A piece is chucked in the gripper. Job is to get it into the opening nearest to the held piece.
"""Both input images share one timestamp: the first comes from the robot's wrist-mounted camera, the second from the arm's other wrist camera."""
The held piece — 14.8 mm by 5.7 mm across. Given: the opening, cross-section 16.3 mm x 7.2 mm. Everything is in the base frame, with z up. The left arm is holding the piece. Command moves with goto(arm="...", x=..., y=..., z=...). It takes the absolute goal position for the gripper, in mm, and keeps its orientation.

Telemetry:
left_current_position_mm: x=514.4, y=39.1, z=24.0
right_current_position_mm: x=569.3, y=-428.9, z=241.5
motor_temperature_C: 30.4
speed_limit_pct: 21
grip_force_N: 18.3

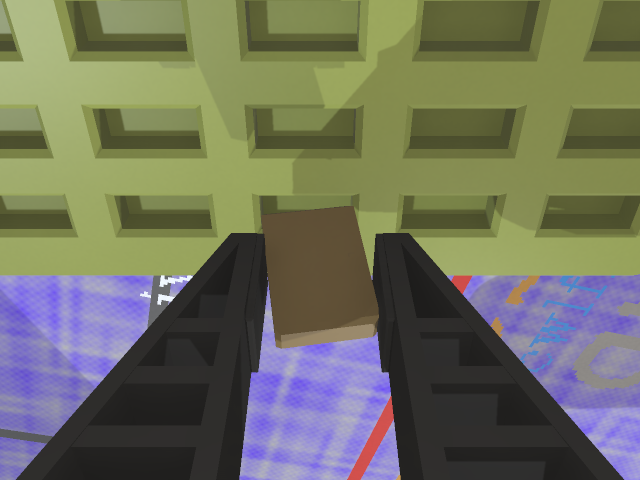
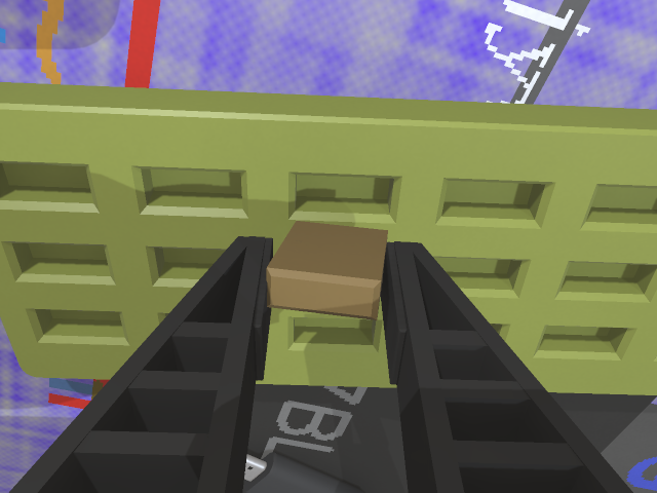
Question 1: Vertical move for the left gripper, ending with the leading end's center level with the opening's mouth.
goto(arm="left", x=514.4, y=39.1, z=17.6)
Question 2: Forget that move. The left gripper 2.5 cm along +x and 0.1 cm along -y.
goto(arm="left", x=539.4, y=38.1, z=24.0)
